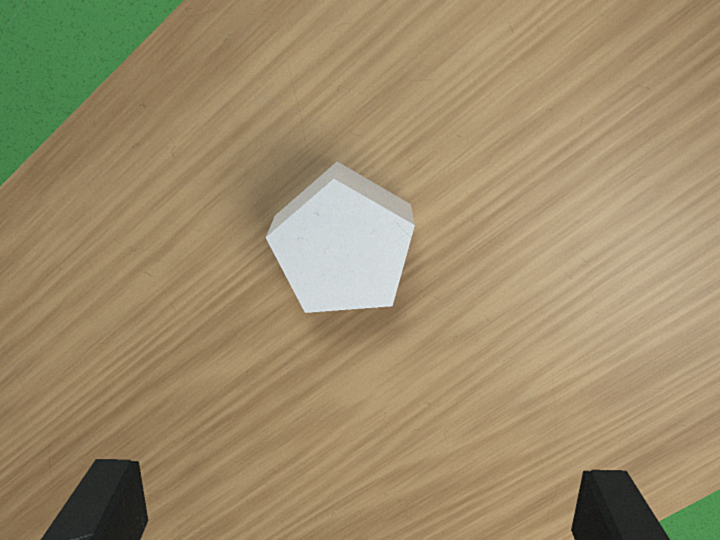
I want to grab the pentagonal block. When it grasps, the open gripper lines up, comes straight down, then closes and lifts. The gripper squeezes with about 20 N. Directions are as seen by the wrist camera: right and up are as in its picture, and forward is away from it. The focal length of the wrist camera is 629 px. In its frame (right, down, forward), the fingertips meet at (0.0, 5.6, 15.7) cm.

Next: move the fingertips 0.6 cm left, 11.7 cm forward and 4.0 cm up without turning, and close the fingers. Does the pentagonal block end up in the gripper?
Yes.
